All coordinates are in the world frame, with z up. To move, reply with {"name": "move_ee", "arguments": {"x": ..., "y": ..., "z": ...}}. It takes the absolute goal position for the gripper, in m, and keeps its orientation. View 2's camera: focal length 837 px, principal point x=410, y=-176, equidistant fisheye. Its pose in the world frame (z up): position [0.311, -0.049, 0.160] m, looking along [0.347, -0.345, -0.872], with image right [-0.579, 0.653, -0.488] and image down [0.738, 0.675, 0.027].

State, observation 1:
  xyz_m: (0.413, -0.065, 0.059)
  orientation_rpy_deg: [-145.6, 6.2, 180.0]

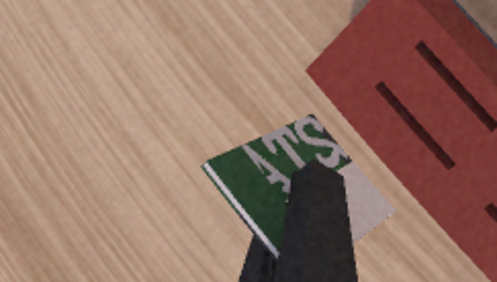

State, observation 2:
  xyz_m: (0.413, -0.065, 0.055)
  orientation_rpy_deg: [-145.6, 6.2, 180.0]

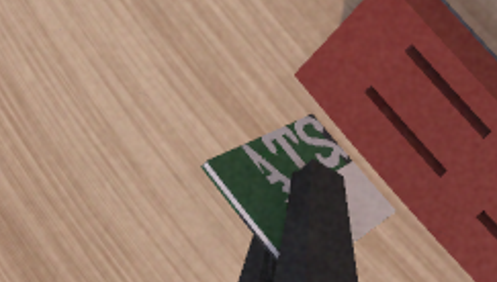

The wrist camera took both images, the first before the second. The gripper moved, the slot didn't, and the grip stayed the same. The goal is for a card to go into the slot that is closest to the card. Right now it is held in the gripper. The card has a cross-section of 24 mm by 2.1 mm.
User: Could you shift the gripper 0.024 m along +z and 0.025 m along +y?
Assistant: {"name": "move_ee", "arguments": {"x": 0.413, "y": -0.040, "z": 0.079}}

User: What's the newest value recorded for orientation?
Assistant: [-145.6, 6.2, 180.0]
